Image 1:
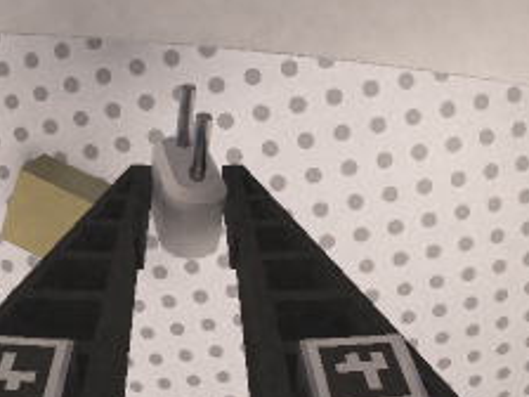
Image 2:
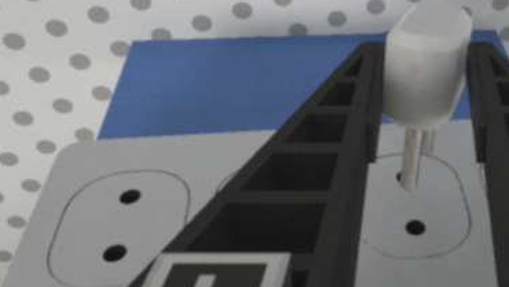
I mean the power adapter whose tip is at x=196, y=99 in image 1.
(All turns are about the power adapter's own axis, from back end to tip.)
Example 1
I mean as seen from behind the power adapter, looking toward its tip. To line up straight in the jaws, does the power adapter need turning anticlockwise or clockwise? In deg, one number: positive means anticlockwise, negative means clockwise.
12
